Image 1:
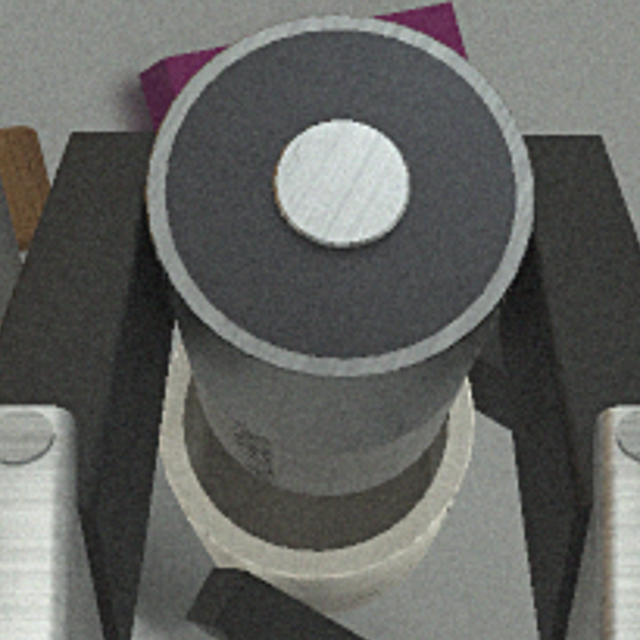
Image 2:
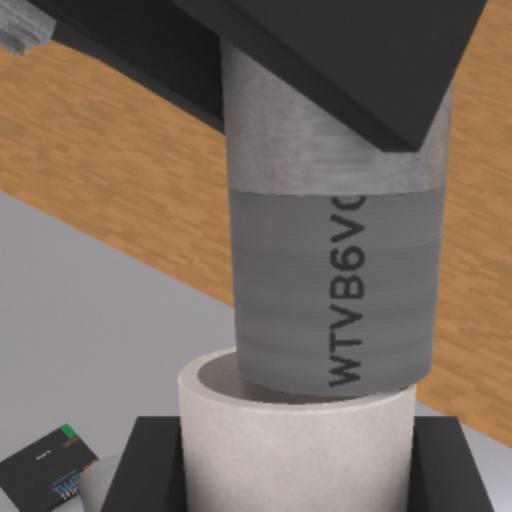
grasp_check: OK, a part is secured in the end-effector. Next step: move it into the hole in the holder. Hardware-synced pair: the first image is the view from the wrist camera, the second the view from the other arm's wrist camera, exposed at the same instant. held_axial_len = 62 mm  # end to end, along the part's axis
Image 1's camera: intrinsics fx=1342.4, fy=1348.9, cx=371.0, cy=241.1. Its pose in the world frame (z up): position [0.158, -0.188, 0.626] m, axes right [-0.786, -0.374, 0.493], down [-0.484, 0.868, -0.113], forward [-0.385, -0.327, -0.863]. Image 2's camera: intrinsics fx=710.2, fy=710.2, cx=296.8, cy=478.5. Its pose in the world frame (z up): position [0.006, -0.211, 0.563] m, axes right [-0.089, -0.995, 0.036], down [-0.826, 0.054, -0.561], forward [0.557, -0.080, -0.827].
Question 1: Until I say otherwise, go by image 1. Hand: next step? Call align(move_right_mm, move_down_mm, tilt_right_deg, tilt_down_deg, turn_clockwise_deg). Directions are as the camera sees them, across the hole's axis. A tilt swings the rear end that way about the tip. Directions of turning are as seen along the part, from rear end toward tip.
align(-1.2, 6.4, -1, -1, 0)
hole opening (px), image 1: (316, 415)
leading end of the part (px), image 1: (326, 365)
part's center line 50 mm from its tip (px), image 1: (338, 231)
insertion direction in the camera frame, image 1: [-0.03, 0.35, 0.93]
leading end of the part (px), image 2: (333, 364)
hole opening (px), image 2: (297, 371)
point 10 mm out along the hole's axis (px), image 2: (297, 311)
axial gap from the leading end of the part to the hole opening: 1 mm
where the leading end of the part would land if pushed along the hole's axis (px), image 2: (333, 368)
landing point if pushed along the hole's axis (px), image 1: (326, 366)
